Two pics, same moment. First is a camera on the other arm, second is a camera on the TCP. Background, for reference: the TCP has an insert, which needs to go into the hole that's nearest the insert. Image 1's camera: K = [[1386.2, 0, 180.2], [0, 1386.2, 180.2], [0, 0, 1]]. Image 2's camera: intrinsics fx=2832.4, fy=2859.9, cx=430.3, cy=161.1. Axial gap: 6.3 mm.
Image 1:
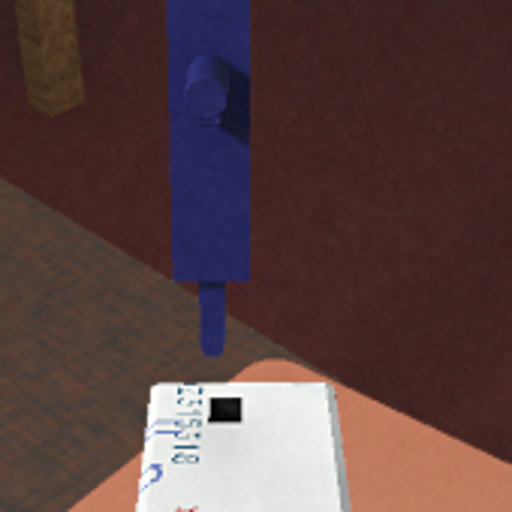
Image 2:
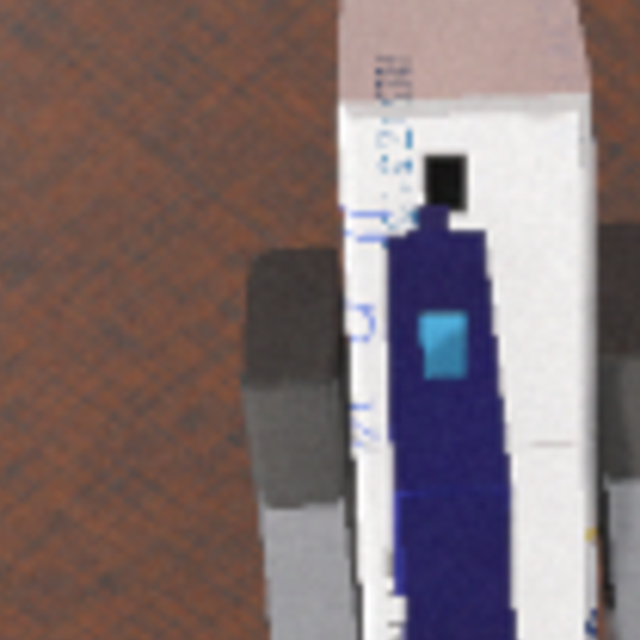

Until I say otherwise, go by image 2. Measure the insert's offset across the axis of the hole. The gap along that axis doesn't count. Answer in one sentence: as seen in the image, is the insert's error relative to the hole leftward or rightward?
Its error is leftward.
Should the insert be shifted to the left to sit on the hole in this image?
No
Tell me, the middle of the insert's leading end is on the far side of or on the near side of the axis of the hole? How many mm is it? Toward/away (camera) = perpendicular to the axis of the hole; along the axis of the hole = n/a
0.2 mm to the near side
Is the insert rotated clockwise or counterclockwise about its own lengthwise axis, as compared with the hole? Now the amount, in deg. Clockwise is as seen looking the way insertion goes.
Unclear from this view: probably between 12° clockwise and 17° counterclockwise. A closer look or another angle would help.
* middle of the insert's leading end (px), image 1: (213, 351)
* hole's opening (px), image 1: (225, 409)
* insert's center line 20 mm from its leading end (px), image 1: (211, 155)
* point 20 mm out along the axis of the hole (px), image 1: (222, 219)
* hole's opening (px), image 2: (444, 183)
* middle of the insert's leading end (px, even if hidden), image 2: (431, 220)
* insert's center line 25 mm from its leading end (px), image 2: (443, 392)
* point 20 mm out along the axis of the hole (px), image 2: (452, 313)
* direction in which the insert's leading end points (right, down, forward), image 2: [-0.03, -0.42, 0.91]
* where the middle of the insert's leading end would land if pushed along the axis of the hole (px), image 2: (430, 181)
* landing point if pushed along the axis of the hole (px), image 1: (214, 408)
